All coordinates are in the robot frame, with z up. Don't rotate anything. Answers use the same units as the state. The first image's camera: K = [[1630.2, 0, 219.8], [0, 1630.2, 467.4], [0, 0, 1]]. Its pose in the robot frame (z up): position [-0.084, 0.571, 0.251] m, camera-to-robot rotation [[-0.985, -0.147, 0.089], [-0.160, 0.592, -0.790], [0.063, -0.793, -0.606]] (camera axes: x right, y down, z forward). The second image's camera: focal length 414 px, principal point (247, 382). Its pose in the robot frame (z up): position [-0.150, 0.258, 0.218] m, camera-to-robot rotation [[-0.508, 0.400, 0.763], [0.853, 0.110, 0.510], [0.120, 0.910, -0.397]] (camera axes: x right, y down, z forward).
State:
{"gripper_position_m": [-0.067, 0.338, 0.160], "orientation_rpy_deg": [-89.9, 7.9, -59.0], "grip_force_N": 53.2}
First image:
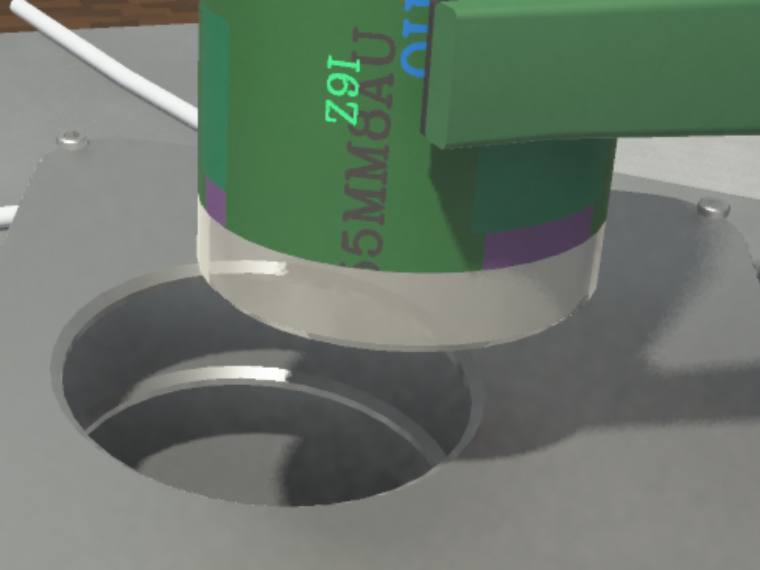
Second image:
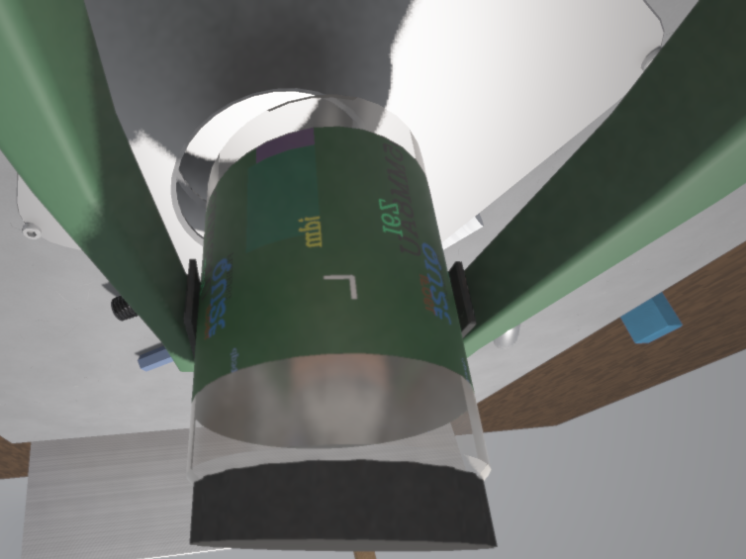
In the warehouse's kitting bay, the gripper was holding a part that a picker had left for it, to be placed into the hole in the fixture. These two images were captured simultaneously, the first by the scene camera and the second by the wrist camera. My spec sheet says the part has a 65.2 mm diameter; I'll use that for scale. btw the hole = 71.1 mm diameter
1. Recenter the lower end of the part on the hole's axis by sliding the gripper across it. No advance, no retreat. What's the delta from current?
[0.019, 0.002, 0.000]
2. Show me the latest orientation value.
[-89.9, 7.9, -59.0]
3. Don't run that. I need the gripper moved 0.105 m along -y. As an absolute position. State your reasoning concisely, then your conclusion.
Now at [-0.067, 0.338, 0.160]
Move by [0.000, -0.105, 0.000]
x: -0.067 + 0.000 = -0.067
y: 0.338 - 0.105 = 0.233
z: 0.160 + 0.000 = 0.160
Answer: [-0.067, 0.233, 0.160]
